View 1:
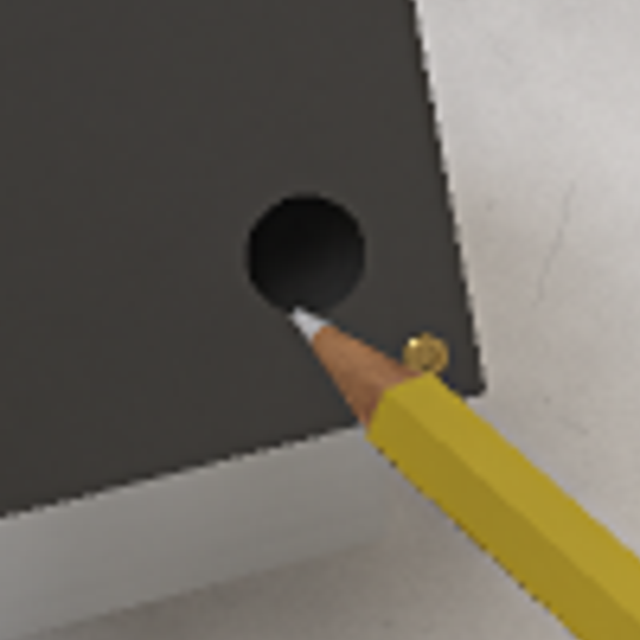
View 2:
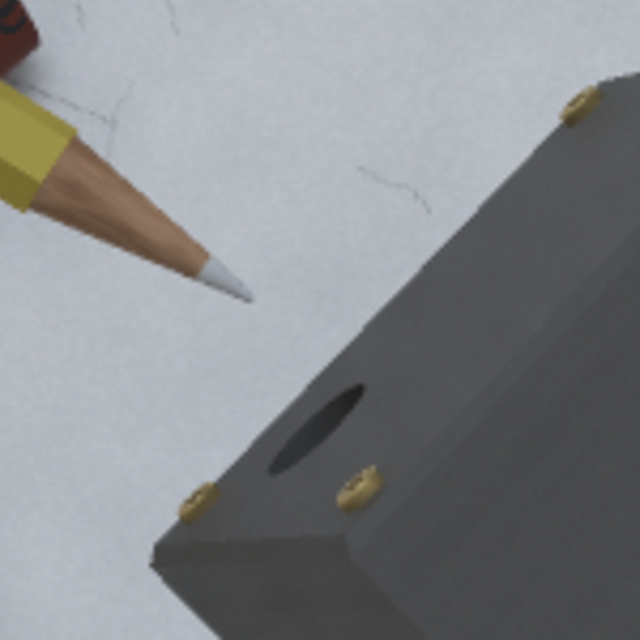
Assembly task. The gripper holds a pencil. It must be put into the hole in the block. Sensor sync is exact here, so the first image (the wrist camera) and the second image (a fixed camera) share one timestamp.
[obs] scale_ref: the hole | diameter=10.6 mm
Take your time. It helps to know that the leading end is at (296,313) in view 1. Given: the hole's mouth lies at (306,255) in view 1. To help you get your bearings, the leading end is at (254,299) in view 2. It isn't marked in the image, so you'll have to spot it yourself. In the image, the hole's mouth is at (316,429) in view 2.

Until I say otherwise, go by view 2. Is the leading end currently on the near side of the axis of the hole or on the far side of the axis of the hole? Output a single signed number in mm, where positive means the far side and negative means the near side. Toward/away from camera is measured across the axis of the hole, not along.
2
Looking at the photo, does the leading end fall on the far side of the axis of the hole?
yes
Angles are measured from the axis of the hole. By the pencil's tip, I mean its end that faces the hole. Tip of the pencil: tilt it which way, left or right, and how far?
14° to the left
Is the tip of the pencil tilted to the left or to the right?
The tip is tilted to the right.
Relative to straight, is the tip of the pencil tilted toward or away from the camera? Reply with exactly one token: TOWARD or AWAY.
TOWARD
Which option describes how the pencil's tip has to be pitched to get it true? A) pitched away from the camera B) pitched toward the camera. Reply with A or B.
A
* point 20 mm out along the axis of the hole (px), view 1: (369,316)
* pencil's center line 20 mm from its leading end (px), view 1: (416,423)
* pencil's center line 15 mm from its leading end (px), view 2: (96,200)
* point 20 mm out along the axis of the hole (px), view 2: (147,252)
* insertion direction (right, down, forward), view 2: [0.66, 0.73, 0.21]
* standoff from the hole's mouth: 11 mm
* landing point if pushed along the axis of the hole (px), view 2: (344,395)
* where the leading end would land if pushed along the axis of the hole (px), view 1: (264,280)
